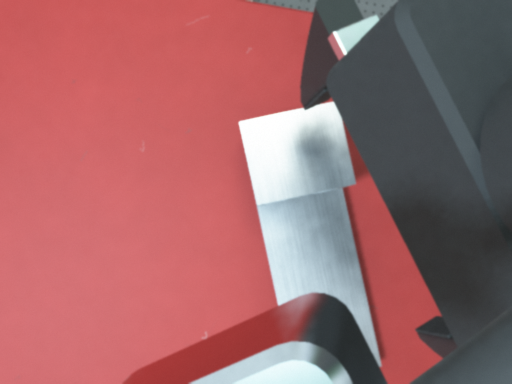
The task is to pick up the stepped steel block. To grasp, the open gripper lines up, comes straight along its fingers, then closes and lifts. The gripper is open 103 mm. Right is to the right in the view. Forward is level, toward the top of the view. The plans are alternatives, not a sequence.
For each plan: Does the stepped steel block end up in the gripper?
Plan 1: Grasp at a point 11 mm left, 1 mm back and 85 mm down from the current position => No
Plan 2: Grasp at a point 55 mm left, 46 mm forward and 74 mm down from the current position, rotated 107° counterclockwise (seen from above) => No
